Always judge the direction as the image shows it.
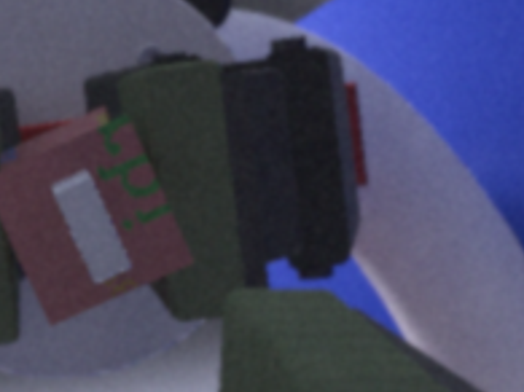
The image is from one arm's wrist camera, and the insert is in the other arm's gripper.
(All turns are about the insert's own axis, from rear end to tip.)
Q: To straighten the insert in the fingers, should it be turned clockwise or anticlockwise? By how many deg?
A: 17.2° clockwise
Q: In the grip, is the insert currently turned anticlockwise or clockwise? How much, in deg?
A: 17.2° anticlockwise
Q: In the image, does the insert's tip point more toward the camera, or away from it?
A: toward
